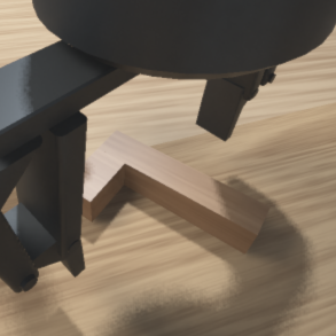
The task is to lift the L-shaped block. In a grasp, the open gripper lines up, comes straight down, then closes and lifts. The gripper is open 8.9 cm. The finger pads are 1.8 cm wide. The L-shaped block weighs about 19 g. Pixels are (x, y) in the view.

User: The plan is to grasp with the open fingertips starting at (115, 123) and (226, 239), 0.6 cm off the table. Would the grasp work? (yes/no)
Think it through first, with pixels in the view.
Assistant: Way in: a finger hits the L-shaped block at (248, 216).
Answer: no
